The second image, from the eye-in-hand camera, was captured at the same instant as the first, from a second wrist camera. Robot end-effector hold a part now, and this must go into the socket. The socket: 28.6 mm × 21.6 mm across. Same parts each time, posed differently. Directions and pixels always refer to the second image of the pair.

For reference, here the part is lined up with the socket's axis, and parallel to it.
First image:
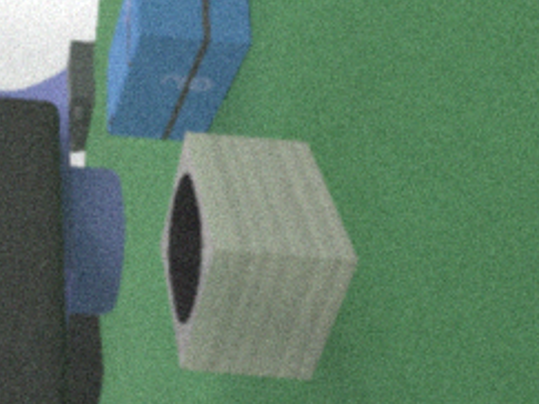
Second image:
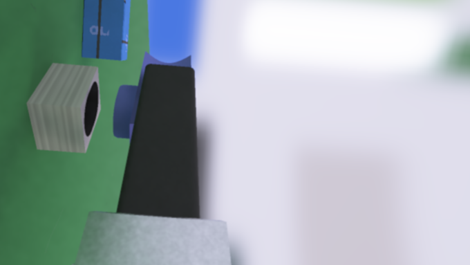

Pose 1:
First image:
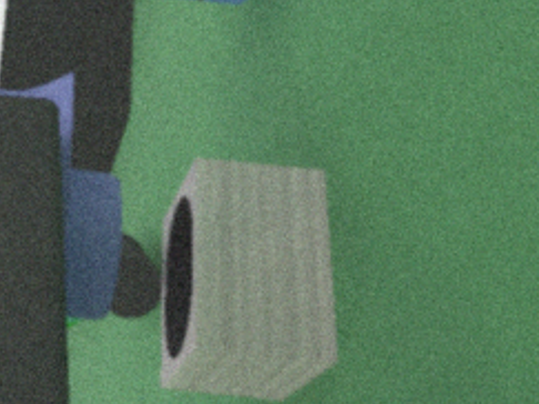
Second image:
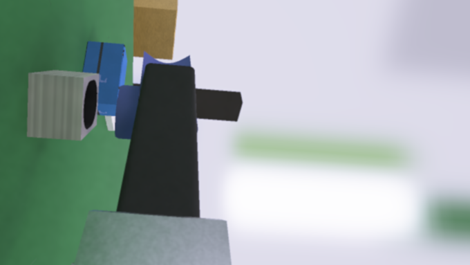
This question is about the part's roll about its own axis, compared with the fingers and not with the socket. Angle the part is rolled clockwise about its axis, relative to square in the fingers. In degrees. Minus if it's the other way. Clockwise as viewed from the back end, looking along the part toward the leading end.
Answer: 0

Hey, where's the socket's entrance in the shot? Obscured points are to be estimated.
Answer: [90, 104]

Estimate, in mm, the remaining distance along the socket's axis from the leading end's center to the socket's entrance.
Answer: 12 mm

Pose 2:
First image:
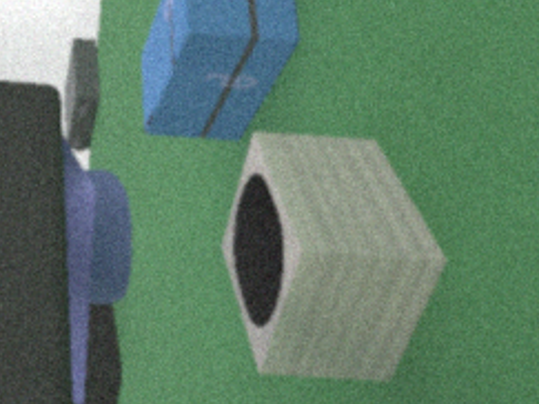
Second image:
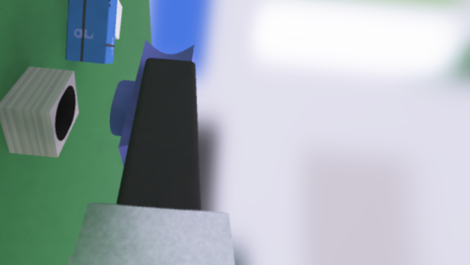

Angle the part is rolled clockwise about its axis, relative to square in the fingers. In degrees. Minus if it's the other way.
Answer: -19

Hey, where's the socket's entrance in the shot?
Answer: [66, 112]

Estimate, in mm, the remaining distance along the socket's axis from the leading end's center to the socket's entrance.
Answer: 23 mm

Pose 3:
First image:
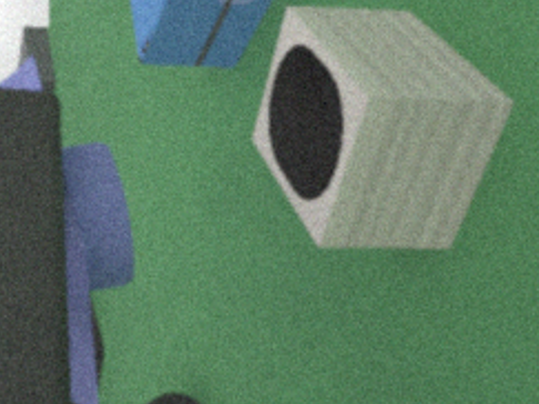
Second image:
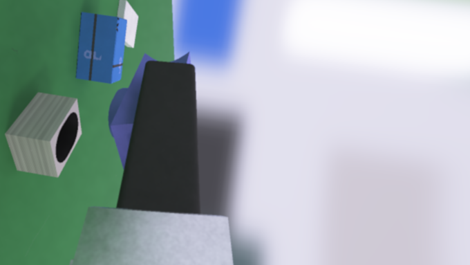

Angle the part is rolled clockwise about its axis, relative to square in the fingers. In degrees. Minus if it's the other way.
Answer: -1

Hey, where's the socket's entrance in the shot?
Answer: [67, 136]

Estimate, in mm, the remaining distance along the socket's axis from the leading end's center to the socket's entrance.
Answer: 27 mm

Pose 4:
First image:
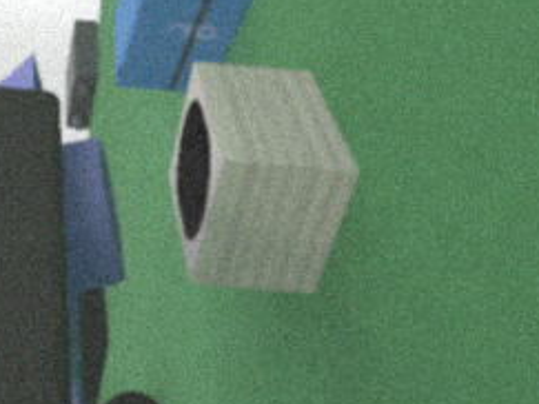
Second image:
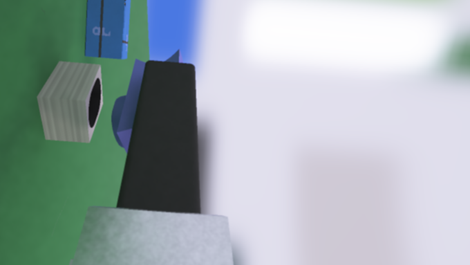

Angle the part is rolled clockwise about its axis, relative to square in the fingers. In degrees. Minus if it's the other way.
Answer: 0

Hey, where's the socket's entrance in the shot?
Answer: [95, 102]

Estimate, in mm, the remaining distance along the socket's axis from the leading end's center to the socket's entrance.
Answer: 15 mm
